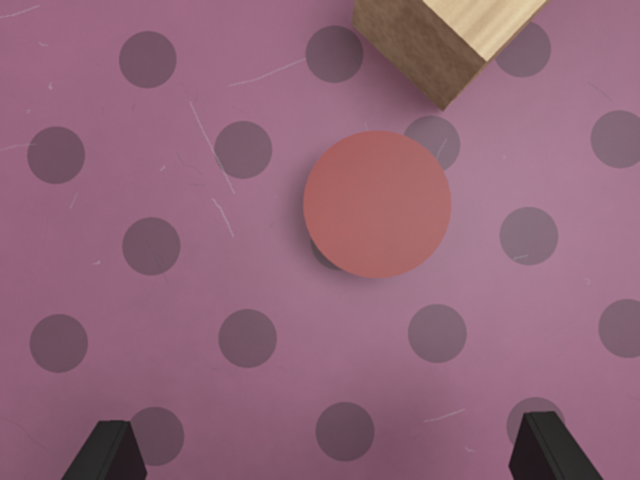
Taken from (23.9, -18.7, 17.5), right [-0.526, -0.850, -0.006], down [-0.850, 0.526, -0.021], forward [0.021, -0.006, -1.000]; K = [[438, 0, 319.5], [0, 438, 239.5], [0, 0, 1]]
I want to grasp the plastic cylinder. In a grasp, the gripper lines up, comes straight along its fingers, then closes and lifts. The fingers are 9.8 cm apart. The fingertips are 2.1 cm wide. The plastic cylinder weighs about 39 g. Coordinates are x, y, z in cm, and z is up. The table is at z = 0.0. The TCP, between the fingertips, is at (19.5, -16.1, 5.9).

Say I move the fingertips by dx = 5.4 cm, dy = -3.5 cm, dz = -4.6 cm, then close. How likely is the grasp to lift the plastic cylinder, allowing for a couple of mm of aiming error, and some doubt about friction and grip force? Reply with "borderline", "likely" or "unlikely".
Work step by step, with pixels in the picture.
Open fingertips: (196, 216) and (461, 210)
Their height above the table: 1.3 cm
Way in: clear.
The fingers overlap it by 1.4 cm from their tips.
Width at the pads: 5.1 cm
Once gripped, the pads press on it head-on.
Weight: about 39 g
Center of mass: (374, 206)
The pads can hold that.
Answer: likely
